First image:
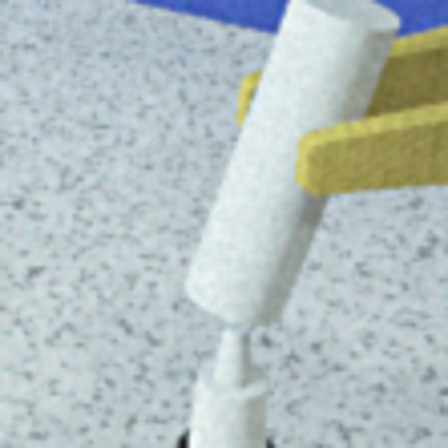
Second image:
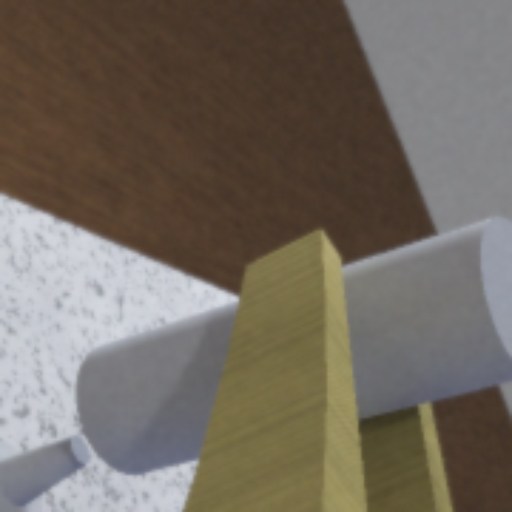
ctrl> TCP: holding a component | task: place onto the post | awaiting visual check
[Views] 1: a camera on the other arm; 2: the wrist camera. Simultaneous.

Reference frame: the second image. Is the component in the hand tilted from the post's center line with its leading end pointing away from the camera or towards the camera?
Away
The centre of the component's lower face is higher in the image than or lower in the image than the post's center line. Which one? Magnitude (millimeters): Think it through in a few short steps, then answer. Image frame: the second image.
Leading end at [121, 409], post at [80, 449]
Gap along the axis ≈ 6.8 mm
Pushed straight on, it lands at [76, 432]
Its miss has a component of 17.8 px up in the image
Scale that way ≈ 8.15 px/mm
Offset = 17.8 / 8.15 = 2.2 mm
Answer: 2.2 mm higher
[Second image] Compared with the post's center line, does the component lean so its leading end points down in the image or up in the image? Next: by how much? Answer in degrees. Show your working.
Leading end at [121, 409]
50 mm back along its center line: [488, 304]
If it were straight, that would be at [492, 228]
The difference has a component of 64.8 px down in the image
At about 9.45 px/mm, that's 64.8 / 9.45 = 6.9 mm
Its tail end leans asin(6.9 / 50) = 8° that way, so its leading end points up in the image
Answer: 8° up
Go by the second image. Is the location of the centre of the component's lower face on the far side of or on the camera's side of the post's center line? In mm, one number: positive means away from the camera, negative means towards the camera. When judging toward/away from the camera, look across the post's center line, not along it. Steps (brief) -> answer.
The second image: leading end at [121, 409], post at [80, 449]
The first image: leading end at [232, 299], post at [237, 327]
Let g be the gap along the axis, d the offset away from the second image's camera, and s the offset downward in the second image
s ≈ -2.2 mm
In the second image it looks 6.5 mm out along the axis: 0.88 g + 0.47 d = 6.5
In the first image it looks -1.2 mm across the axis (right is positive): -1.0 d + 0.03 s = -1.2
Solving: g = 6.8 mm, d = 1.1 mm
Answer: 1.1
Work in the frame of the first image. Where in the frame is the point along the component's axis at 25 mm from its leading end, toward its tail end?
[284, 168]
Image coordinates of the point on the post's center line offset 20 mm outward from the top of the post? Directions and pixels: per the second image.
[217, 383]
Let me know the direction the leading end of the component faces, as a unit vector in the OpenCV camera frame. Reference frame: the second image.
[-0.84, 0.20, 0.51]
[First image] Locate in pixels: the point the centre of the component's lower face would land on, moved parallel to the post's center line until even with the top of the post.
[229, 333]
